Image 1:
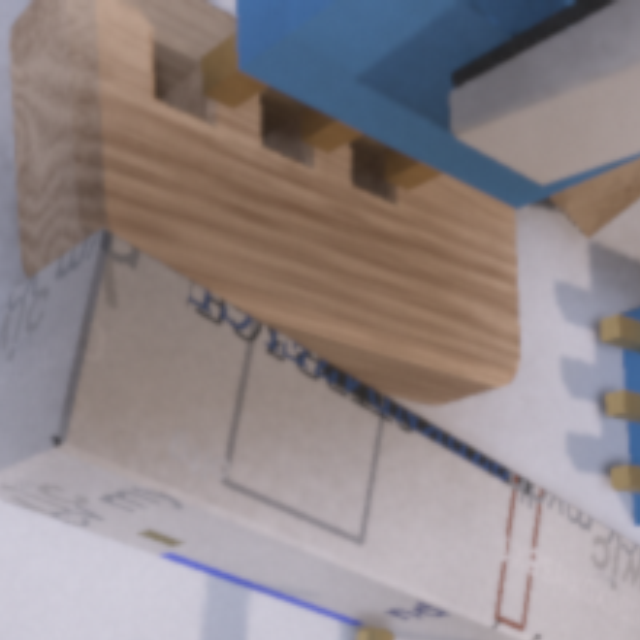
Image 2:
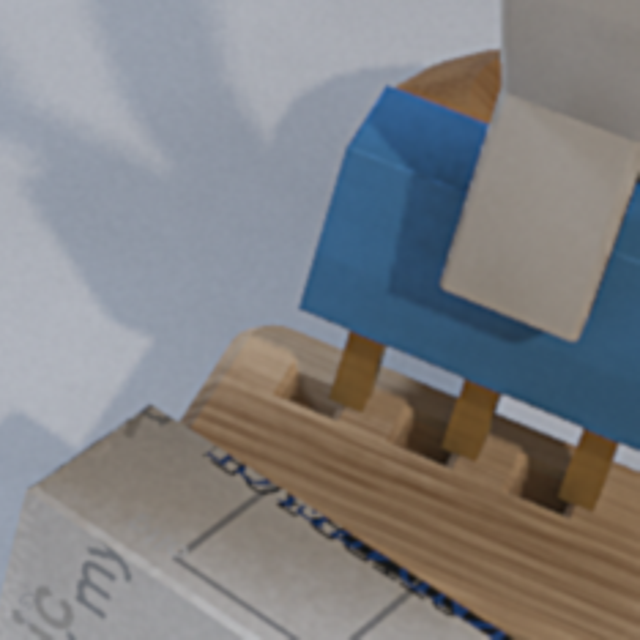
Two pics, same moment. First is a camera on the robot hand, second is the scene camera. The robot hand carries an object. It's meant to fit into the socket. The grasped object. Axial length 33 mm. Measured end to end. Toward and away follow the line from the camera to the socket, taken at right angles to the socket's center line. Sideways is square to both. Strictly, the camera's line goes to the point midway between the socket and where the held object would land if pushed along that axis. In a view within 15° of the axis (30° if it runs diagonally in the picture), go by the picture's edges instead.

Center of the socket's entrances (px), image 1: [286, 125]
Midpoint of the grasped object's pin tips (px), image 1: [314, 130]
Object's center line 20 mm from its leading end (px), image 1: [447, 52]
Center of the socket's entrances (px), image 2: [428, 437]
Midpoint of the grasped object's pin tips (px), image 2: [463, 445]
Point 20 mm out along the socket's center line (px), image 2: [477, 281]
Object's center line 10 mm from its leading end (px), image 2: [489, 369]
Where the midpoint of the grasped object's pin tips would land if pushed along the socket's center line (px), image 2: [462, 447]
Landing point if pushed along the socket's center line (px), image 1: [312, 132]
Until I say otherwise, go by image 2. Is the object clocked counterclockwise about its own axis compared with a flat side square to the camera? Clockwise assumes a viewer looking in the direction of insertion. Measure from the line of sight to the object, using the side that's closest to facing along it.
No
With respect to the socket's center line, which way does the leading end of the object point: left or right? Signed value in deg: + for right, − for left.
-1
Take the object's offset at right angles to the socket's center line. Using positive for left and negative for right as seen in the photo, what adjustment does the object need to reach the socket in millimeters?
+3.5 mm
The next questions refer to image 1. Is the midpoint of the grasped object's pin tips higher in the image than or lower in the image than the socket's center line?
Lower
